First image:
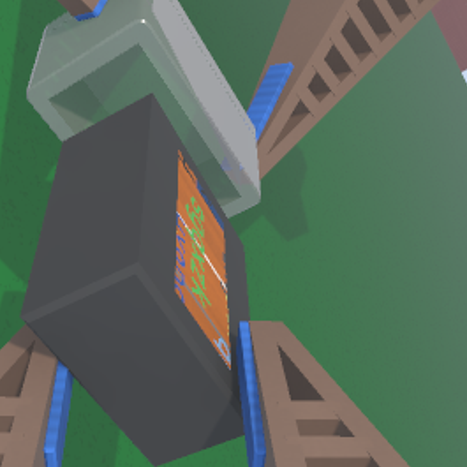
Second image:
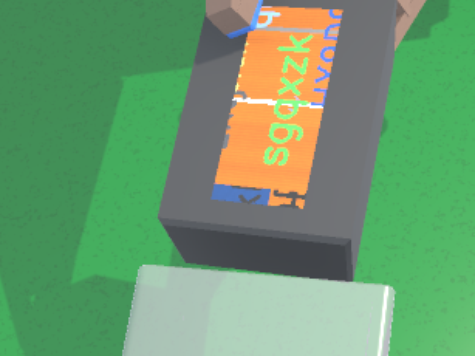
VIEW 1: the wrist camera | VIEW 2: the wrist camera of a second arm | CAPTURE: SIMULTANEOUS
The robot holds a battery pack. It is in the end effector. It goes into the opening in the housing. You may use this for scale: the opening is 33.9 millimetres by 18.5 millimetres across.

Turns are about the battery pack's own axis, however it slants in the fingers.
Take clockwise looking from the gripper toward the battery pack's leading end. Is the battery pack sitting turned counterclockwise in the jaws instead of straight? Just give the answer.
yes
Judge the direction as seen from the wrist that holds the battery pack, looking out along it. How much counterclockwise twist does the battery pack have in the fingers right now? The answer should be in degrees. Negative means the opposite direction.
31.0
